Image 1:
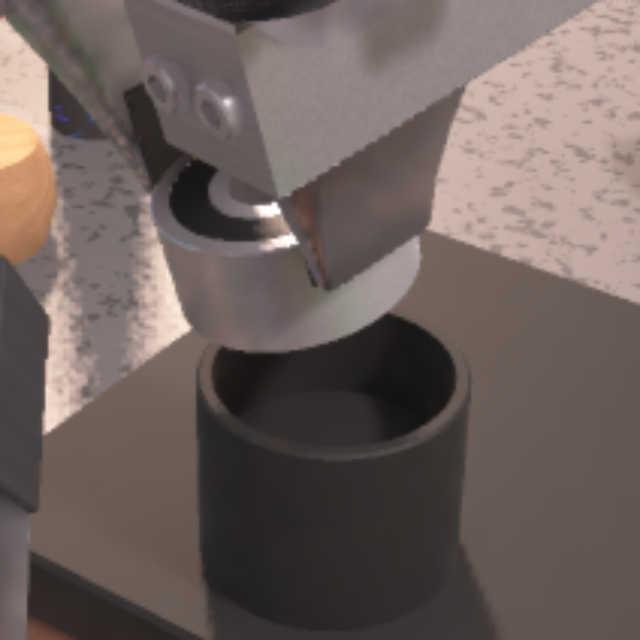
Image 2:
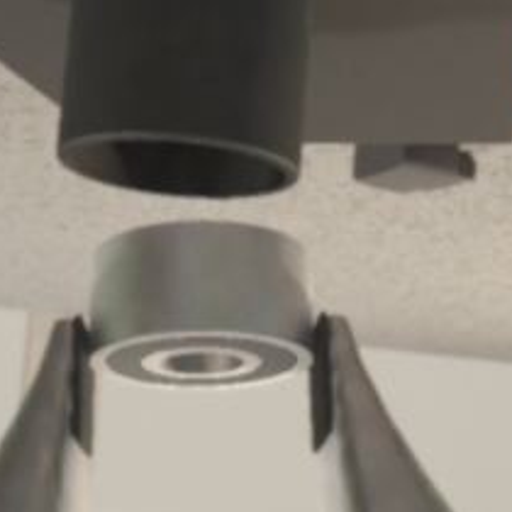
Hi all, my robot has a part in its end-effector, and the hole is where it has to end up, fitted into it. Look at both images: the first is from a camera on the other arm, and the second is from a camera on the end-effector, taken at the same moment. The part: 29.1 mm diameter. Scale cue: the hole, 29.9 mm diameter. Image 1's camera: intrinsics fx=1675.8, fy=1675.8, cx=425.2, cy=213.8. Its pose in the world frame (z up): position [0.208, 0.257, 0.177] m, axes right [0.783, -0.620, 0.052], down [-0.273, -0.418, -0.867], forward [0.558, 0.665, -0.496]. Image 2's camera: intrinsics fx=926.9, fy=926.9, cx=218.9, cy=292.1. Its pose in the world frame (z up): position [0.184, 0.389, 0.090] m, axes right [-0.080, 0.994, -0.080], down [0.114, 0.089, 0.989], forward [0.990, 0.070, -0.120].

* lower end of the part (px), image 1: (299, 273)
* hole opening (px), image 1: (334, 371)
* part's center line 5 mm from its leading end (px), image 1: (290, 239)
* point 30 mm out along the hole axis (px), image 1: (341, 153)
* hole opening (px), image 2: (178, 171)
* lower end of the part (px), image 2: (200, 263)
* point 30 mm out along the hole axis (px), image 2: (159, 390)
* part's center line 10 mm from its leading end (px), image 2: (201, 336)
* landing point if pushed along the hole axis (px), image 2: (208, 169)
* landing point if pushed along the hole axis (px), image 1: (298, 362)
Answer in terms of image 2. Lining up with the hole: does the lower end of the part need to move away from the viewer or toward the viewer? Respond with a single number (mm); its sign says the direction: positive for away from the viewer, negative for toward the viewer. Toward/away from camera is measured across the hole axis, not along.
2.5
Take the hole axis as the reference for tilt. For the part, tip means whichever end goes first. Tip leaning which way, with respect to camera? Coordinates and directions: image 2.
Away from the camera.
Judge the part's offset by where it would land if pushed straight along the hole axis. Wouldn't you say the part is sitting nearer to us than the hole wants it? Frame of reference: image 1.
No
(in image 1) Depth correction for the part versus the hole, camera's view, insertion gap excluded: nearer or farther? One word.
nearer
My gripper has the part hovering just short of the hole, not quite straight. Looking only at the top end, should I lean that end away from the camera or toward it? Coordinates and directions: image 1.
Away from the camera.
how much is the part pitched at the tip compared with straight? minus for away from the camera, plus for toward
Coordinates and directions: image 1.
-4°
